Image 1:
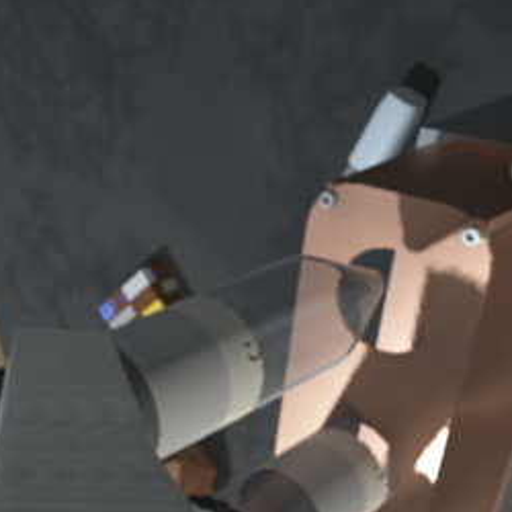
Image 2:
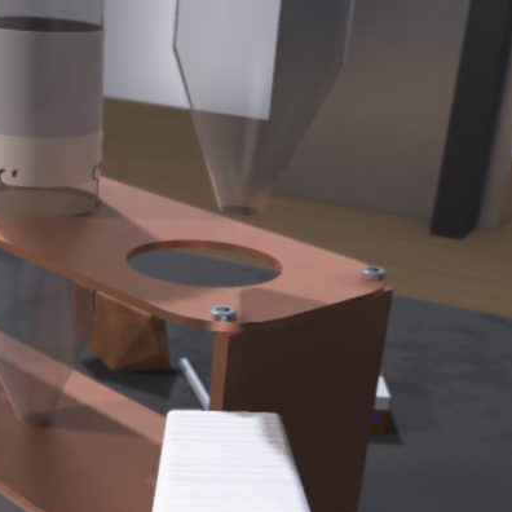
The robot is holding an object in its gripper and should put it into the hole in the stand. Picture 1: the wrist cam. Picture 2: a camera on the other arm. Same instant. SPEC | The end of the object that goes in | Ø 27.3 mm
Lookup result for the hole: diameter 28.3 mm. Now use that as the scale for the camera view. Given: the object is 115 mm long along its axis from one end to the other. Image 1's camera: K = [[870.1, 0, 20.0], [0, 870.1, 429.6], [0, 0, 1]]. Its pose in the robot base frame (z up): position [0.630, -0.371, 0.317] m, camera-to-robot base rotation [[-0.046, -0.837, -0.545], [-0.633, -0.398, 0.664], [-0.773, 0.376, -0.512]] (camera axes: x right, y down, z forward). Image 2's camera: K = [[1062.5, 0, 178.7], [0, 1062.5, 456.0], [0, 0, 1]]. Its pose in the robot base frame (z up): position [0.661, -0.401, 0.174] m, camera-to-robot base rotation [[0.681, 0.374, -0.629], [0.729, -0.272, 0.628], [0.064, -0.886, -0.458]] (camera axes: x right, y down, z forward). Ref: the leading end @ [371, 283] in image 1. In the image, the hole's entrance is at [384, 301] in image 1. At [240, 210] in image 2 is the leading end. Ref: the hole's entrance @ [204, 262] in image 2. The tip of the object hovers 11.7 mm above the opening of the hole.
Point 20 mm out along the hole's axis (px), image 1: [339, 326]
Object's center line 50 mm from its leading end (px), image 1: [232, 348]
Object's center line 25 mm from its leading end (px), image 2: [258, 52]
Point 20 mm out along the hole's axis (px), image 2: [213, 148]
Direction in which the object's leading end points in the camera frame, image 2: [-0.09, 0.89, 0.44]
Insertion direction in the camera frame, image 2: [-0.06, 0.89, 0.46]
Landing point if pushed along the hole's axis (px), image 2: [234, 277]
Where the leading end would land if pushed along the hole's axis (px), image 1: [398, 269]
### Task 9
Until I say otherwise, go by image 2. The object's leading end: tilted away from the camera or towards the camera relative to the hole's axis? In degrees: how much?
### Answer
Towards, 1 degree
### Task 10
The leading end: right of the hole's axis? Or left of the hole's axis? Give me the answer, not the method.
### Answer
Right
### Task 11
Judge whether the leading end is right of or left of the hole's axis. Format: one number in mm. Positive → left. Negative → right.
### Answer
-5.5
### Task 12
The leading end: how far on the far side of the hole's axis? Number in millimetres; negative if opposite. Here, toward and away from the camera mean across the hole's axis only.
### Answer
-7.7
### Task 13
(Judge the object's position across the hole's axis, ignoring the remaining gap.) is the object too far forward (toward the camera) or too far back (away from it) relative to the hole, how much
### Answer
too far forward, 7.7 mm
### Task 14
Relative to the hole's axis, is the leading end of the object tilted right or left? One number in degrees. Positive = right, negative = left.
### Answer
-1
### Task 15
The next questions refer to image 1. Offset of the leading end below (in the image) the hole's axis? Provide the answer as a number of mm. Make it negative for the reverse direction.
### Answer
-5.6
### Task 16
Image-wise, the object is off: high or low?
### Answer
High
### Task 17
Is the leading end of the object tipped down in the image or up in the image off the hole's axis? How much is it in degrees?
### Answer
Down, 1 degree
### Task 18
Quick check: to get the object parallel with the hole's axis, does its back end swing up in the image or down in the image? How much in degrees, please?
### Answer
Down, 1 degree
